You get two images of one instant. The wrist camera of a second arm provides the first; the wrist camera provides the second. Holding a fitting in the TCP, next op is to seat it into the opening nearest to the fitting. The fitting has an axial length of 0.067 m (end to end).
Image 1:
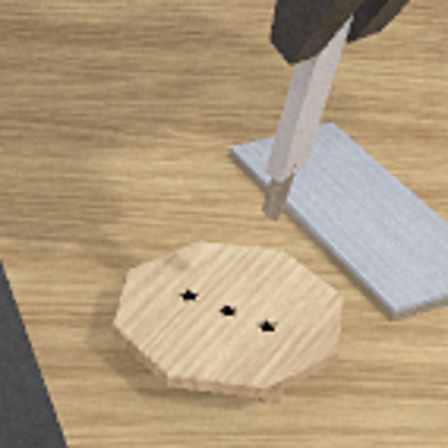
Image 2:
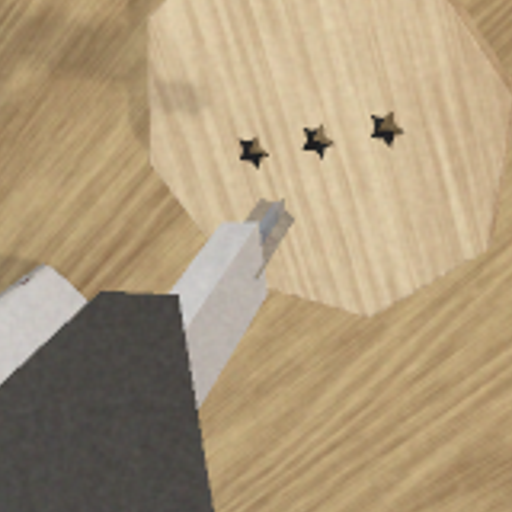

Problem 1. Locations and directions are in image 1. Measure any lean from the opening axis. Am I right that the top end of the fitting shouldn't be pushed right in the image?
Yes

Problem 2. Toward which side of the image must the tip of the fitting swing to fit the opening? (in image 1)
Right

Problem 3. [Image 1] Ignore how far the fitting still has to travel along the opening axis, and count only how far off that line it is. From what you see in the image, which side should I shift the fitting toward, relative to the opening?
The right

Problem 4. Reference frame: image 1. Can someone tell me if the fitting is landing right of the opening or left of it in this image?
It's landing left of it.

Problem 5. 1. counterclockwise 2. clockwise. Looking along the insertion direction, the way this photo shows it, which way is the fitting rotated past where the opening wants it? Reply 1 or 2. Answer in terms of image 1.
2

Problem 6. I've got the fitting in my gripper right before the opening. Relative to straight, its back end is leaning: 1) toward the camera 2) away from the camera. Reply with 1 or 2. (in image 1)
1

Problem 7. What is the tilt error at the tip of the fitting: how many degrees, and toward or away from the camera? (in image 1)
6.5° away from the camera

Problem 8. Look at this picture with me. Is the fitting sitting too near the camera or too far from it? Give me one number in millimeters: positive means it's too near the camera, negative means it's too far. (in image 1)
-1.0 mm

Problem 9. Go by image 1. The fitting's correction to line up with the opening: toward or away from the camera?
Toward

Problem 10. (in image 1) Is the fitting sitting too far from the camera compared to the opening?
Yes
